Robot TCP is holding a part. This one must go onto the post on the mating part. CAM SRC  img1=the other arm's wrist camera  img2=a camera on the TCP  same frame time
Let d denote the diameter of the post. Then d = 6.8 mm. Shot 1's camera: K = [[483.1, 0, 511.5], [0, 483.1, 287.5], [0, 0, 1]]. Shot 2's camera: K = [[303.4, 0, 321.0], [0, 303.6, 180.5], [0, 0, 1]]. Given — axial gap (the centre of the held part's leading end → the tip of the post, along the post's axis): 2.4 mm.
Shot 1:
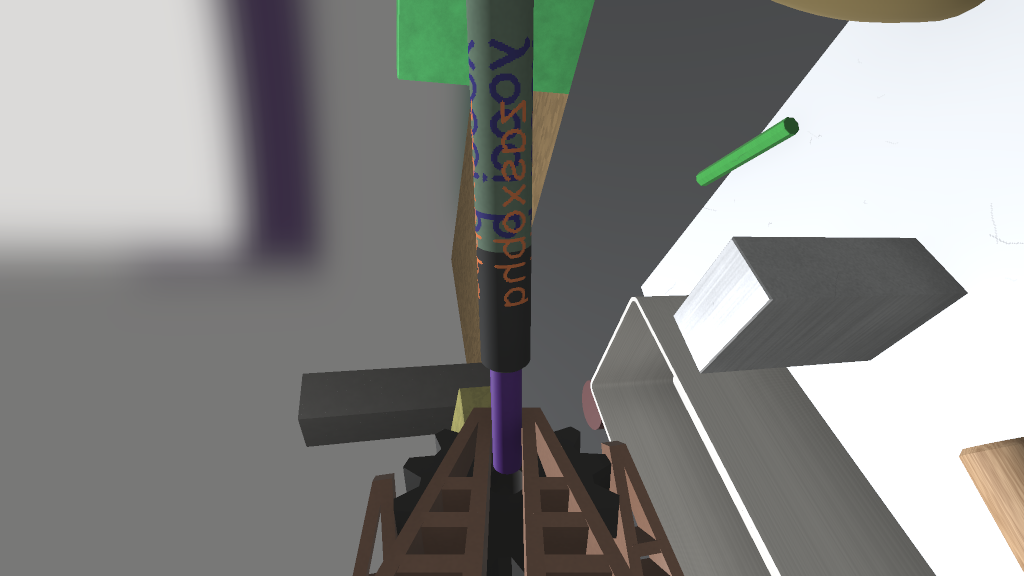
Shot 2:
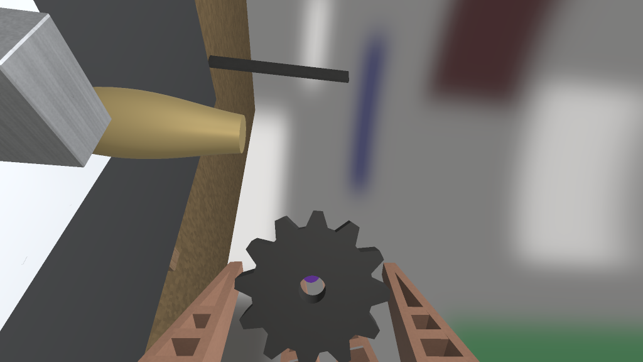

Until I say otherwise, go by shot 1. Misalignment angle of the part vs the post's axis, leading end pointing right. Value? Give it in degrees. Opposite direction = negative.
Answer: -1.0

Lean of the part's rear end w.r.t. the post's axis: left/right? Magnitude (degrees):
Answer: Right, 1.0 degrees

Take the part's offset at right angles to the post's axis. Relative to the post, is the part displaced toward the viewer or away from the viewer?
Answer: Toward the viewer

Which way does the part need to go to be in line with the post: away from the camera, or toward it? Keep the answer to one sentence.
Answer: It needs to go away from the camera.
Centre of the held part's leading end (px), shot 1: (506, 480)
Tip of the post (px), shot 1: (507, 463)
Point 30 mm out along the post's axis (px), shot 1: (508, 549)
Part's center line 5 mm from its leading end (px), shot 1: (507, 497)
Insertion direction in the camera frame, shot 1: [-0.01, -0.91, -0.42]
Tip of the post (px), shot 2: (310, 273)
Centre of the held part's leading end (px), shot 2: (312, 282)
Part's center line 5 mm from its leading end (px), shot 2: (312, 286)
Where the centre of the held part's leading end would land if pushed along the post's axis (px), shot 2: (313, 281)
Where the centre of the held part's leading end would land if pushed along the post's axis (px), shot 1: (506, 472)

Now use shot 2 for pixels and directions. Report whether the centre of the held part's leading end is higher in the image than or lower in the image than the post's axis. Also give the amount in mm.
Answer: Lower, 2.8 mm

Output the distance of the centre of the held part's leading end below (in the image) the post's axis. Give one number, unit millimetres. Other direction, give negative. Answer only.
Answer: 2.8
